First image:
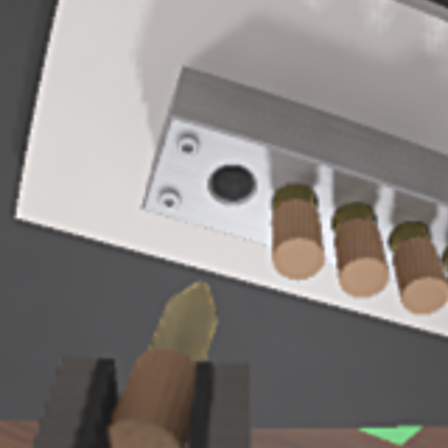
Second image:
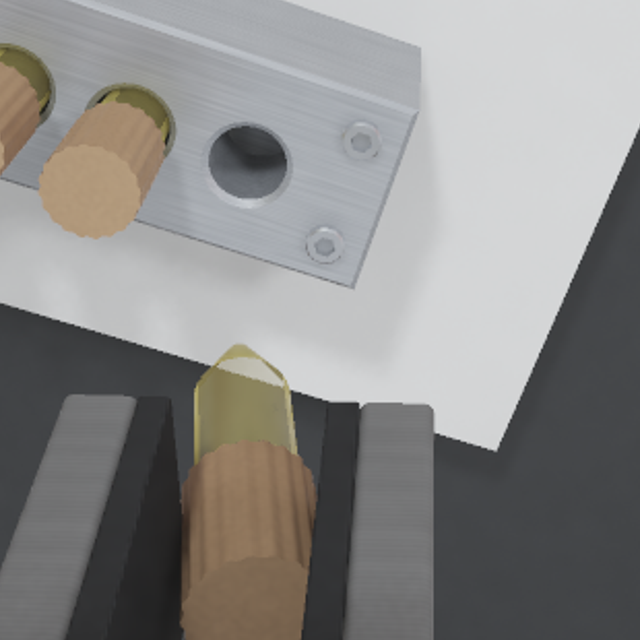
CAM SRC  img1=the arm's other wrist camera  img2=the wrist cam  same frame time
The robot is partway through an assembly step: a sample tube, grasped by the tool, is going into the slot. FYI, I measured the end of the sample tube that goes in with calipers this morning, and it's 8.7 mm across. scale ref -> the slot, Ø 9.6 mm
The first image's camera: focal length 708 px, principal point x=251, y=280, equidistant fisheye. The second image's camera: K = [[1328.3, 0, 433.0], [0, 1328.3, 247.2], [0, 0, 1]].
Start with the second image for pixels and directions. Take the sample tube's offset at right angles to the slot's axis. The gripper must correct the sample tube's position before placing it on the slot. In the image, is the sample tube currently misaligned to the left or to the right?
To the right
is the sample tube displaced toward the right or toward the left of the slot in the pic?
toward the right
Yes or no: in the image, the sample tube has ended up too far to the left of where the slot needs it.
No
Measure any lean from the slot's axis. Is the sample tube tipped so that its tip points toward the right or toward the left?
Its tip points toward the left.
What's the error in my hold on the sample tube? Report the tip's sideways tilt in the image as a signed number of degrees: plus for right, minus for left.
-10°
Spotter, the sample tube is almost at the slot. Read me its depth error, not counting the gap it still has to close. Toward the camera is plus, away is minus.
-2.5 mm
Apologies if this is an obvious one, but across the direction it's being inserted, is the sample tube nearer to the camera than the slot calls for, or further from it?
further
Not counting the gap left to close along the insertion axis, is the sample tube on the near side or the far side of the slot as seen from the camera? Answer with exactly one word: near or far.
far
